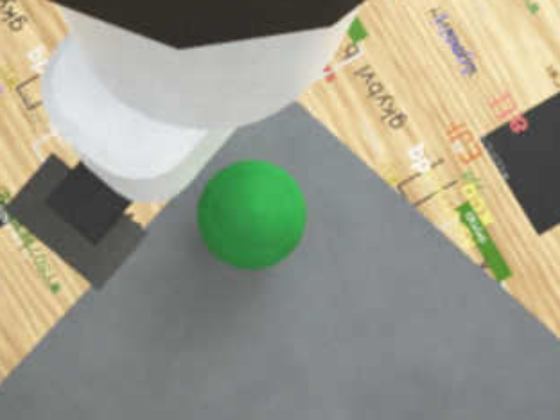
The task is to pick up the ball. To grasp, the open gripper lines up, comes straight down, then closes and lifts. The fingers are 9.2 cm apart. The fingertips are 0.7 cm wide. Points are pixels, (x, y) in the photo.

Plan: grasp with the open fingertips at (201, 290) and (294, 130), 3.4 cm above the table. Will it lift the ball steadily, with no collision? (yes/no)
yes
